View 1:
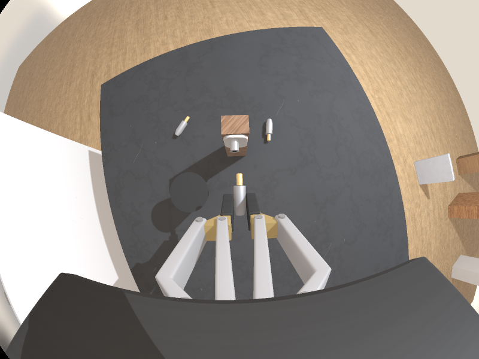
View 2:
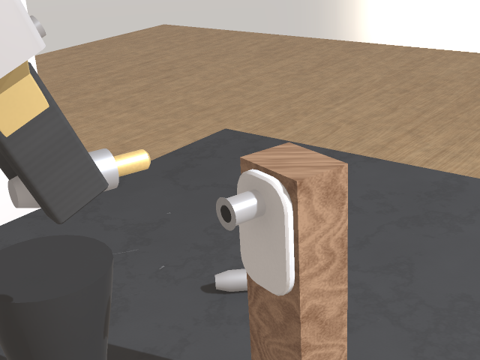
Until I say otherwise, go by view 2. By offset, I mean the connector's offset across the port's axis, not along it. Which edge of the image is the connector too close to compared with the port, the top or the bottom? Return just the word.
top
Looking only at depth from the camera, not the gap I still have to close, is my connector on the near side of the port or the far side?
It's on the near side.
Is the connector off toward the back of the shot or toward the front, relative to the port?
Toward the front
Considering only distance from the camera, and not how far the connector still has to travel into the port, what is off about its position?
It is too close to the camera
